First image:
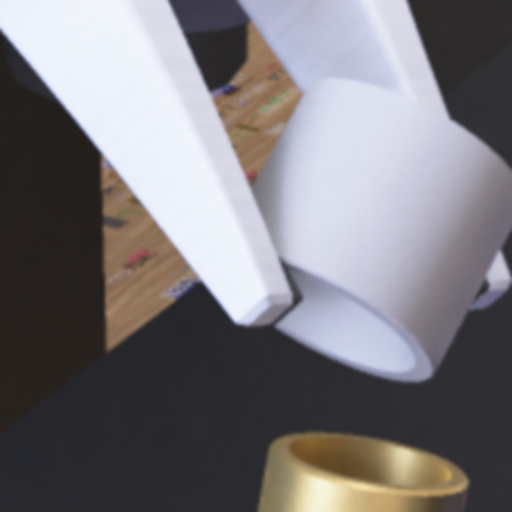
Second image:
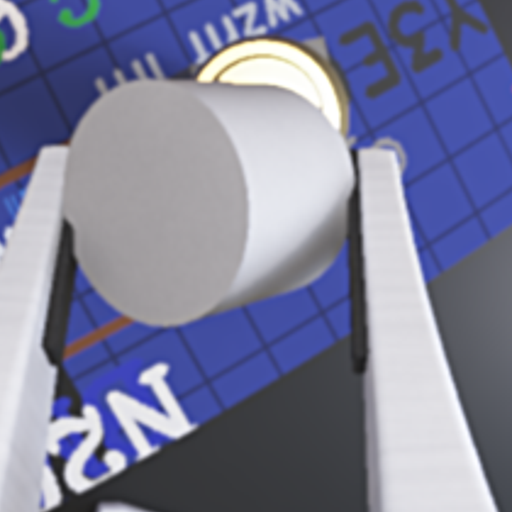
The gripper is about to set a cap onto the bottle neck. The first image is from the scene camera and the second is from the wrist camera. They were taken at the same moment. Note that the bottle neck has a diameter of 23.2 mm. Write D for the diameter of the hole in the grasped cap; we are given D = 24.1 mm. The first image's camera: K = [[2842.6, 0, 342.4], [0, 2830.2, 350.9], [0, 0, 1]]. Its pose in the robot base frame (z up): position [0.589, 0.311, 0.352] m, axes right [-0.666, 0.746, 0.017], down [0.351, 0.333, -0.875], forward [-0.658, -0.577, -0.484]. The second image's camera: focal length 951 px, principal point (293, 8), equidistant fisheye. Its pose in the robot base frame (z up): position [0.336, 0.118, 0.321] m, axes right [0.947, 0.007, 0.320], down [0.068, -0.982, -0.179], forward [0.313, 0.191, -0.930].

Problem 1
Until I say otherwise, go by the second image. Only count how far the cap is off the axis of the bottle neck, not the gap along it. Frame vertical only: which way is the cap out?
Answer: Toward the bottom
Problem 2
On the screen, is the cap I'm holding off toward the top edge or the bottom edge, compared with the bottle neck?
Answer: bottom
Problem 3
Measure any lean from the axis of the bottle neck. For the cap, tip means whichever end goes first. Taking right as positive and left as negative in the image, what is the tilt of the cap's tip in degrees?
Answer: 33°
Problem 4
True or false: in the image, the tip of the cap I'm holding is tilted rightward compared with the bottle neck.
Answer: True
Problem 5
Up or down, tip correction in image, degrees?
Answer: Down 2°
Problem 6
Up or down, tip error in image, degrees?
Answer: Up 2°
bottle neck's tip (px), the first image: (369, 460)
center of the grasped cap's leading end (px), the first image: (322, 317)
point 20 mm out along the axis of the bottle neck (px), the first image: (400, 292)
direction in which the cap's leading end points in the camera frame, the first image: [-0.46, 0.85, -0.27]
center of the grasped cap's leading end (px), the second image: (262, 187)
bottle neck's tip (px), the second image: (261, 116)
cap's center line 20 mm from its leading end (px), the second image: (167, 201)
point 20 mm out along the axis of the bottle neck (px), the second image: (257, 115)
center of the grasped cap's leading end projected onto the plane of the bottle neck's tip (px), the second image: (265, 181)
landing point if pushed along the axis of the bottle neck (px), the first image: (301, 437)
